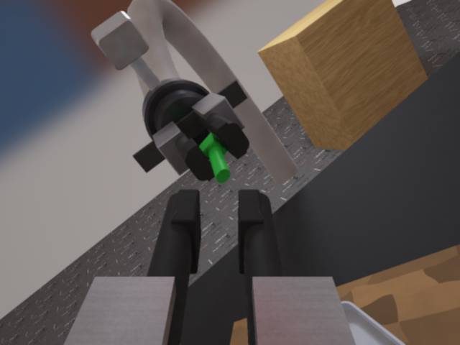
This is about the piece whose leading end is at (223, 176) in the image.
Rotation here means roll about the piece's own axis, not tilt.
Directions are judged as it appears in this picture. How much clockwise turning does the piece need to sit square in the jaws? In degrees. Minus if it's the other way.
15
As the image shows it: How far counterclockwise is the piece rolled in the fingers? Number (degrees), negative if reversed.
15
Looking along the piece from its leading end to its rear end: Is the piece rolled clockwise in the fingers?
no
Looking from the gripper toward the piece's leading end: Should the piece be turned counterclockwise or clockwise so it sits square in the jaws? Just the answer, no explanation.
counterclockwise
